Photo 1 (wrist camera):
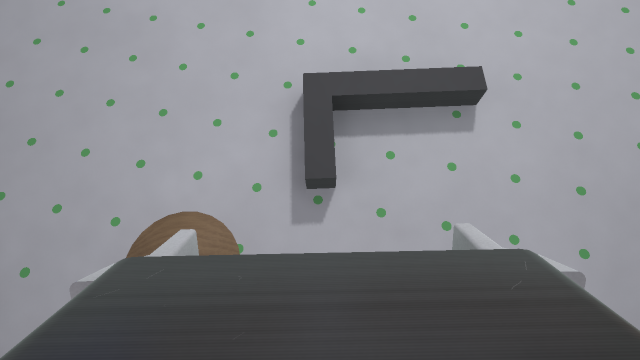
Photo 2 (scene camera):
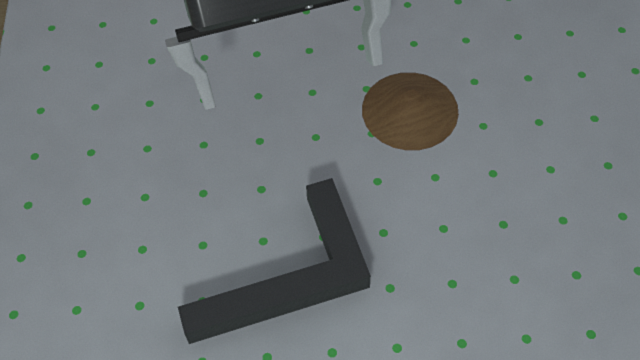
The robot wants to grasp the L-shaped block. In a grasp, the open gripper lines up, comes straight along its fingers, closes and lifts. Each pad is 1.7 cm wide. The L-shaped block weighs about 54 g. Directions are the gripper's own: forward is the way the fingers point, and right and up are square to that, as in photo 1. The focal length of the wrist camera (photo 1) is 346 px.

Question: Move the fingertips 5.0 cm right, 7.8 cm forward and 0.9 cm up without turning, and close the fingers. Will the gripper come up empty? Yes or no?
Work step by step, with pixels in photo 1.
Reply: Open fingertips: (319, 179) and (488, 176)
Their height above the table: 0.8 cm
Way in: a finger hits the L-shaped block at (307, 178).
Answer: Yes

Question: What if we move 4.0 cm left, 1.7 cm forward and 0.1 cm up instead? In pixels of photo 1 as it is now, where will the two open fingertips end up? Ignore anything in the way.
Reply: (124, 232) and (352, 227)

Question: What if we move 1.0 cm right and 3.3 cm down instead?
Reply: (228, 318) and (469, 313)
